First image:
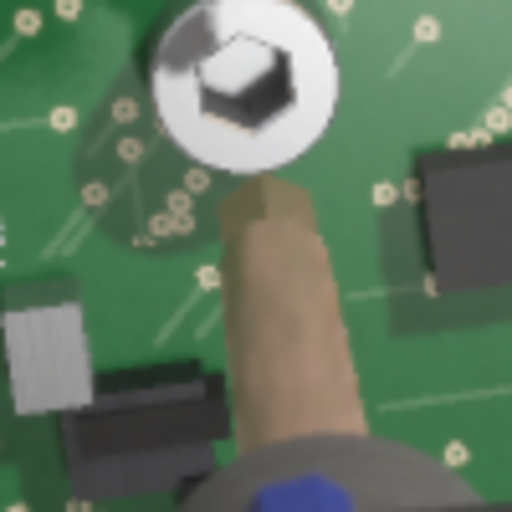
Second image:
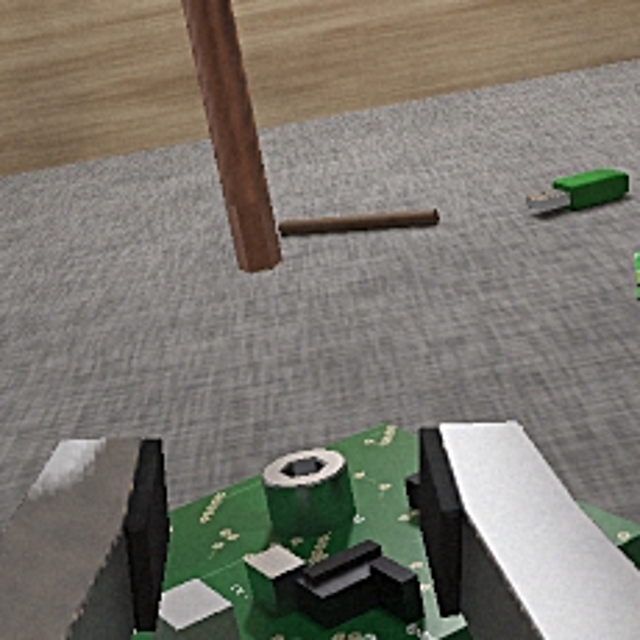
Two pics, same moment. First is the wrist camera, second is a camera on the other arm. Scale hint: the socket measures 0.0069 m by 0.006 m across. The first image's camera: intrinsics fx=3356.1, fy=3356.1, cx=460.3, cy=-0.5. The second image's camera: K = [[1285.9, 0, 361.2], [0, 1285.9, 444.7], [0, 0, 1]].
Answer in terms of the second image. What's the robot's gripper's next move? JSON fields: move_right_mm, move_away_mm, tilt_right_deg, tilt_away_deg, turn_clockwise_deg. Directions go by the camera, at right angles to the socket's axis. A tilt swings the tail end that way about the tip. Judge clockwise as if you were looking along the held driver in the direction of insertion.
{"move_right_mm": 0.1, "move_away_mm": 0.0, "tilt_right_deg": 0, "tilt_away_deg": 0, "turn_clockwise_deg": 0}

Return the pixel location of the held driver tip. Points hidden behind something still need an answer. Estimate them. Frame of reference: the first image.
x=266, y=220

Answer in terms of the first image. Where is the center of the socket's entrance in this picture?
x=246, y=85

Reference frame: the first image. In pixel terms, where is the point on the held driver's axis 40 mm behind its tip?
x=306, y=462

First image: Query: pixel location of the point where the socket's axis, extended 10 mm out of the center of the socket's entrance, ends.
x=252, y=123

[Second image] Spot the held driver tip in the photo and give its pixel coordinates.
x=261, y=267

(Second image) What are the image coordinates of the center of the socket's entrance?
x=303, y=467

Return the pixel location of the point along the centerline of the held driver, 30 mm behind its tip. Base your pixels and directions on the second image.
x=216, y=52

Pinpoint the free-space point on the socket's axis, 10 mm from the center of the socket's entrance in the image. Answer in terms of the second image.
x=290, y=406

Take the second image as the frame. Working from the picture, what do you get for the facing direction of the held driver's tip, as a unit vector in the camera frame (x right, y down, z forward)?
[0.17, 0.91, 0.38]

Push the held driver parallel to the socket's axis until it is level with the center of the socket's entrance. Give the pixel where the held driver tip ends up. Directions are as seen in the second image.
x=302, y=467

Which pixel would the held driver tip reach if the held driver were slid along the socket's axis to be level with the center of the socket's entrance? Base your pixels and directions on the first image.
x=244, y=85

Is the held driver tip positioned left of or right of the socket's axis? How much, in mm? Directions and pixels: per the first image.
0 mm

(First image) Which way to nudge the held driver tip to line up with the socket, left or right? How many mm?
0 mm
